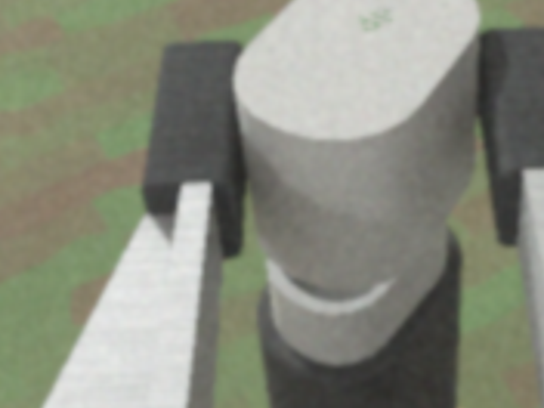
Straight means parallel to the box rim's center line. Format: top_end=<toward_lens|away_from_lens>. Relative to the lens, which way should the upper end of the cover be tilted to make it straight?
top_end=toward_lens
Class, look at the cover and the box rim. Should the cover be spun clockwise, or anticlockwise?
clockwise
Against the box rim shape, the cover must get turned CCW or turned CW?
CW
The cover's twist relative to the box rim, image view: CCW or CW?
CCW
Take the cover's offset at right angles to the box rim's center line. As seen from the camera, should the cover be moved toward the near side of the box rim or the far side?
far
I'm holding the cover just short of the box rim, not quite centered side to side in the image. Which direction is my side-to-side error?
Rightward.
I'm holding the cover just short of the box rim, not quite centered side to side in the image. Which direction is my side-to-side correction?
Leftward.
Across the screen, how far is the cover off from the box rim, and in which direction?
2 mm to the right
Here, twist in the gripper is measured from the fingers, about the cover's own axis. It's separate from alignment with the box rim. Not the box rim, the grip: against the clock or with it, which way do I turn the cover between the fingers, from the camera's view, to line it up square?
against
